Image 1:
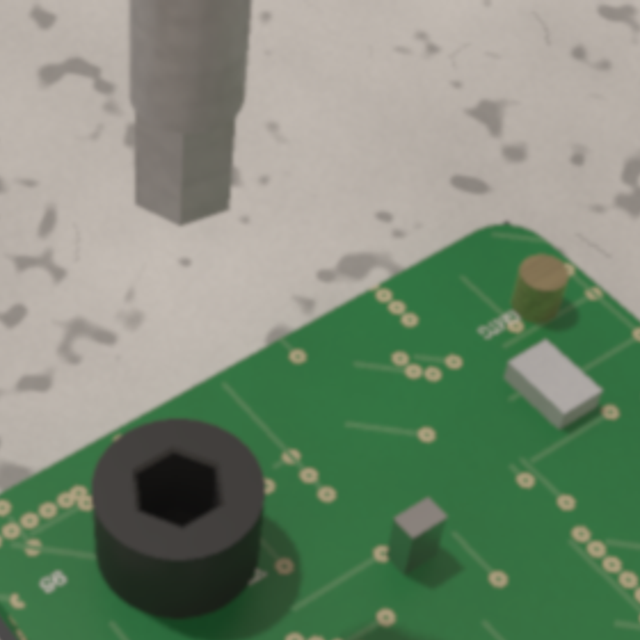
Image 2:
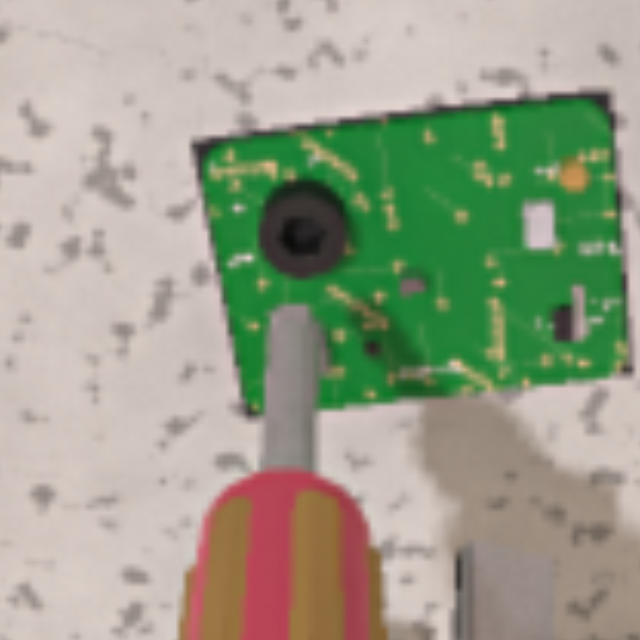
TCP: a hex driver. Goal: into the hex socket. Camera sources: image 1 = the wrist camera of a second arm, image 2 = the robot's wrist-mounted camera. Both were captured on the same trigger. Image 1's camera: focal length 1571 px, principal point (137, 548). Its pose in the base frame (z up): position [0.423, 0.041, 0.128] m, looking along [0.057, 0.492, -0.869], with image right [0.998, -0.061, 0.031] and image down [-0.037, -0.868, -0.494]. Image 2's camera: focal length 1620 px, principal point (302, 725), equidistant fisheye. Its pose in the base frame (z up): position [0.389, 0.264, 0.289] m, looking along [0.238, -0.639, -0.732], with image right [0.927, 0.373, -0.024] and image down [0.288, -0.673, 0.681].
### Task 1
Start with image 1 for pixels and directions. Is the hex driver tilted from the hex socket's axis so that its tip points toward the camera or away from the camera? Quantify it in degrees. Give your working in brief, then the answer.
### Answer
Tip at (183, 193)
10 mm back along its center line: (187, 94)
If it were straight, that would be at (184, 96)
The difference has a component of 2.0 px away from the camera
At about 8.81 px/mm, that's 2.0 / 8.81 = 0.2 mm
Its rear end leans asin(0.2 / 10) = 1° that way, so its tip points toward the camera
Answer: toward, 1°

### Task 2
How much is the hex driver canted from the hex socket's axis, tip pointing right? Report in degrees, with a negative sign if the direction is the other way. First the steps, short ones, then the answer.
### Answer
Tip at (183, 193)
10 mm back along its center line: (187, 94)
If it were straight, that would be at (184, 96)
The difference has a component of 2.2 px right
At about 13.04 px/mm, that's 2.2 / 13.04 = 0.2 mm
Its rear end leans asin(0.2 / 10) = 1° that way, so its tip points left
Answer: -1

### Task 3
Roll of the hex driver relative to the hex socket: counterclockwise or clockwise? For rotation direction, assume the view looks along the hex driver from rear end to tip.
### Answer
clockwise

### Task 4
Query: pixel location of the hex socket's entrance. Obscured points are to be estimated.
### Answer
(178, 486)

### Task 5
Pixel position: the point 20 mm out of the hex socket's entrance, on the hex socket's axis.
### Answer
(179, 361)

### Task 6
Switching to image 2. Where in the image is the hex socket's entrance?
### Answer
(302, 237)

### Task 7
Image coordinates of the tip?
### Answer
(294, 322)

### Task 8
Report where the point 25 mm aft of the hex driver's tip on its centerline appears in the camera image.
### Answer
(291, 382)

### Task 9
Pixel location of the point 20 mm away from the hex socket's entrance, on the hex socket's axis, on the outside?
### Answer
(298, 275)

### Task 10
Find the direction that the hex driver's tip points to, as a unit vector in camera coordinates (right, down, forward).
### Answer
[0.01, -0.61, 0.79]

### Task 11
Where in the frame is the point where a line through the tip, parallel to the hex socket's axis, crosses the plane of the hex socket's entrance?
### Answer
(302, 239)

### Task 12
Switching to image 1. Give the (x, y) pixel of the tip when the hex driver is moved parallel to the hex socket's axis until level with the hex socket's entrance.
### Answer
(179, 488)

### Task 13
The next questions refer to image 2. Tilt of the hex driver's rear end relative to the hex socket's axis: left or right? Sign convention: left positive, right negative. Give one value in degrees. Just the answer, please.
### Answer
-1
